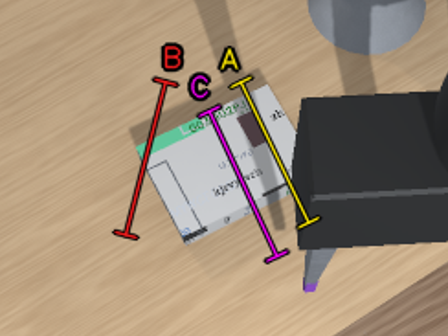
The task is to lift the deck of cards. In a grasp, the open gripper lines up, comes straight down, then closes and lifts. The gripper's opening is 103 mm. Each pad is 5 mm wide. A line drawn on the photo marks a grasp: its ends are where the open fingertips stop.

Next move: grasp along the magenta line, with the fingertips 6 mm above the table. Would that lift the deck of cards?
Yes.
